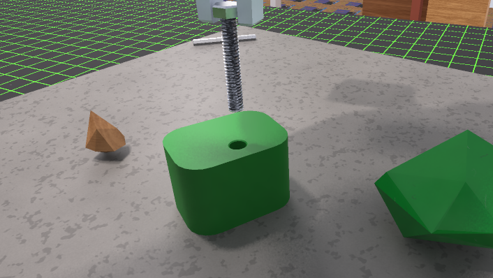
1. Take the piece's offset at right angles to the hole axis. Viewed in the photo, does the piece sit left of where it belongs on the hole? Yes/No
No
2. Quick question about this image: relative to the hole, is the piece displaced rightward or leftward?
It's displaced rightward.
